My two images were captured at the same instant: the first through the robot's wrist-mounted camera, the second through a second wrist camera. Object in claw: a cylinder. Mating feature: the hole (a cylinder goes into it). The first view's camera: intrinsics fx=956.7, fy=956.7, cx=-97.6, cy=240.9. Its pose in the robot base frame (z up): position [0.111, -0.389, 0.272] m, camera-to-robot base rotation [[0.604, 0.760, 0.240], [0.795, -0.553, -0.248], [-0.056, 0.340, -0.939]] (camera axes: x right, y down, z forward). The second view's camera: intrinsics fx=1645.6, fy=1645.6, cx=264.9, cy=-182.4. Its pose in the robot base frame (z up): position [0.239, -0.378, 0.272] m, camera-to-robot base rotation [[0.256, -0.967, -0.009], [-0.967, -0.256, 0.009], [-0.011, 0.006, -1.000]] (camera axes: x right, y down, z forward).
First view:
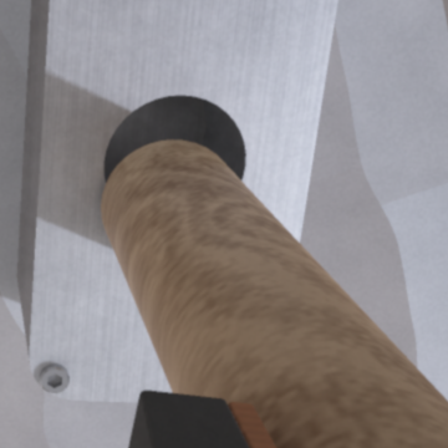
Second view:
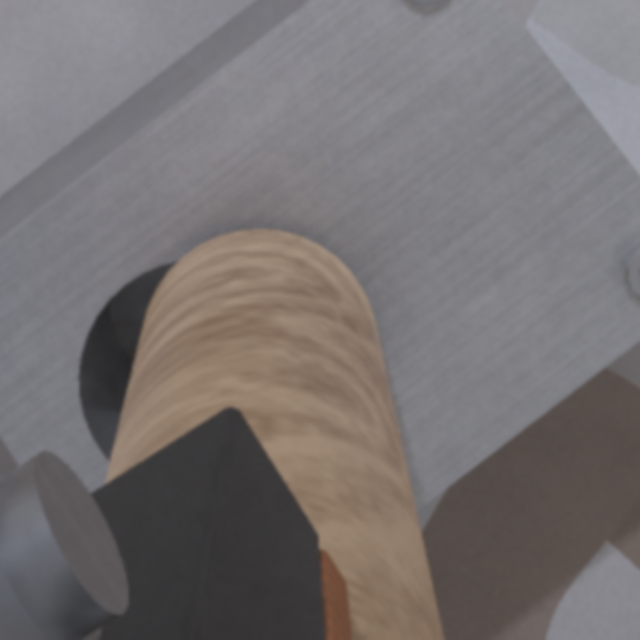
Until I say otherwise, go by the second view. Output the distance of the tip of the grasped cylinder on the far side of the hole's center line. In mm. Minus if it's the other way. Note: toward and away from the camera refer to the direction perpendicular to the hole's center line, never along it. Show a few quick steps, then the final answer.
The second view: tip at [259, 347], hole at [200, 381]
The first view: tip at [168, 204], hole at [174, 164]
Let g be the gap along the axis, d the offset away from the second view's camera, and s the offset to the right in the second view
s ≈ 6.1 mm
In the second view it looks -4.3 mm out along the axis: 0.33 g + 0.94 d - 0.05 s = -4.3
In the first view it looks 5.5 mm out along the axis: 0.34 g - 0.94 d + 0.09 s = 5.5
Solving: g = 1.4 mm, d = -4.8 mm
Answer: -4.8
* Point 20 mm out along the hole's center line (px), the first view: [198, 195]
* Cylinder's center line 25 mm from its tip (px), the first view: [198, 251]
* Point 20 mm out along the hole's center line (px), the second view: [190, 452]
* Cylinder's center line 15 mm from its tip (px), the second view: [259, 395]
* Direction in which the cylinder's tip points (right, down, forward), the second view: [0.00, 0.00, 1.00]
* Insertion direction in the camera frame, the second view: [0.01, -0.01, 1.00]
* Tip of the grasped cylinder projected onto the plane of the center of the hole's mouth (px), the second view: [259, 343]
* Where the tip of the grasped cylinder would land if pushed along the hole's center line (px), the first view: [166, 202]
